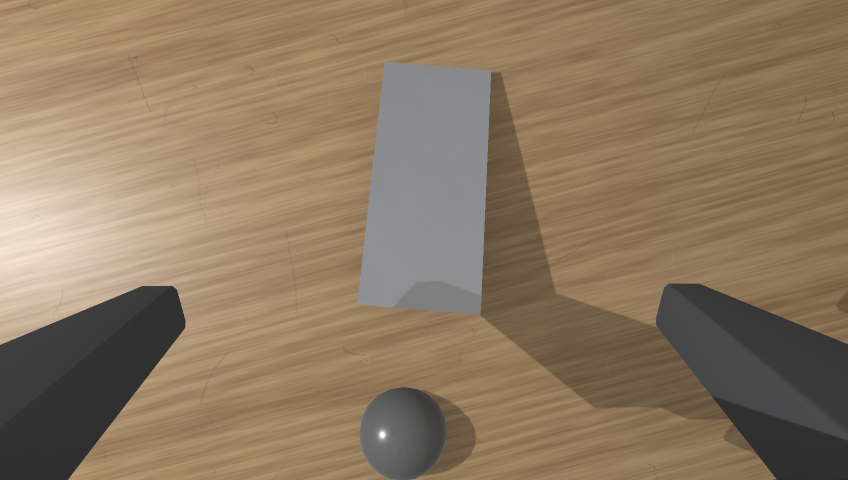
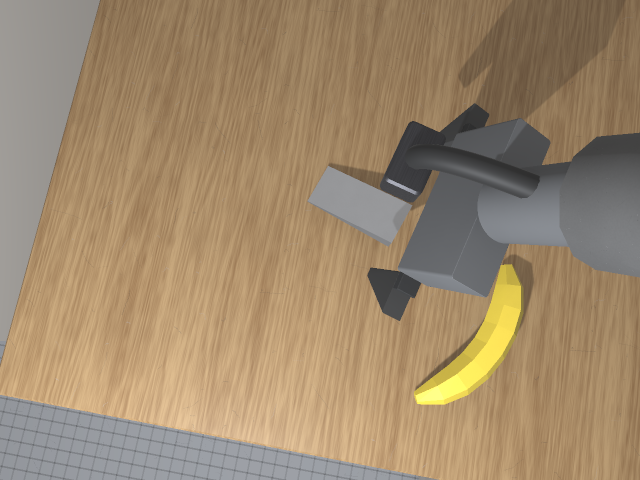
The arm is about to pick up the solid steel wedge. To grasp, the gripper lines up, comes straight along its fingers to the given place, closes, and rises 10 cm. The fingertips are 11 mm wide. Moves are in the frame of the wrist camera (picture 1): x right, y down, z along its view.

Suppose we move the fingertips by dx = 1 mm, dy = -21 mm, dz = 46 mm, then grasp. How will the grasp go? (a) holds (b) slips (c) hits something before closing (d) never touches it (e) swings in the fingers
a
